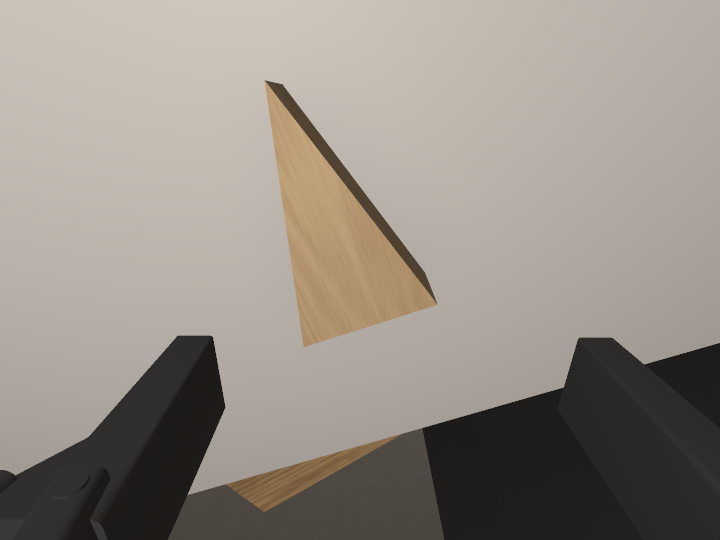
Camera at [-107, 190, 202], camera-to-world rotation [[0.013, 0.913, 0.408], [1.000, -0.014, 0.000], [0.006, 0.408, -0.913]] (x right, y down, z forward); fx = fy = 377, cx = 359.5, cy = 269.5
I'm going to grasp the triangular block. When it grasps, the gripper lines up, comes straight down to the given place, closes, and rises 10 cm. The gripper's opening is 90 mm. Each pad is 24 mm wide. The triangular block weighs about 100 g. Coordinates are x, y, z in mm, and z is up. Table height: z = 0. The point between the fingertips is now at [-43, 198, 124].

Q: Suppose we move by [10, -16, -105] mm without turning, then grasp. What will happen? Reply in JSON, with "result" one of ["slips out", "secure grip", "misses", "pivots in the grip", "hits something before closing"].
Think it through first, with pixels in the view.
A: Open fingertips: [259, 256] and [431, 257]
Their height above the table: 19 mm
Way in: clear.
The fingers overlap it by 20 mm from their tips.
Width at the pads: 62 mm
Once gripped, the pads press on it about 15° from head-on.
Weight: about 100 g
Center of mass: [341, 244], 10 mm horizontally from the middle of where it's gripped
The pads can hold that.
Answer: {"result": "secure grip"}
